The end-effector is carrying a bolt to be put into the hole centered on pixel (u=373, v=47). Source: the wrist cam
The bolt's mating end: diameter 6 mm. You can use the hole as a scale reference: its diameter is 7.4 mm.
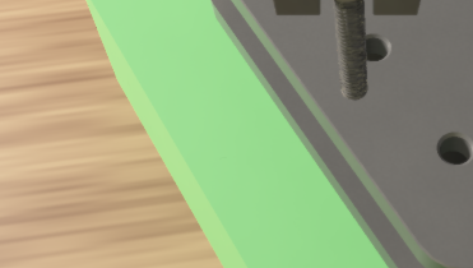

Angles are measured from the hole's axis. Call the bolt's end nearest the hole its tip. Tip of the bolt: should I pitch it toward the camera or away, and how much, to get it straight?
Toward, 2°
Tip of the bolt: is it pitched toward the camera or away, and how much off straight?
Away, 2°
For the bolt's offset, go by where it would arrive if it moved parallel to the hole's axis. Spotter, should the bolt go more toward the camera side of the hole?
No
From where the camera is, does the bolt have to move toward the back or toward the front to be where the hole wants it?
back
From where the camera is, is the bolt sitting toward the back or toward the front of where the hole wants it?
front
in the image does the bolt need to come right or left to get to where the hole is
right
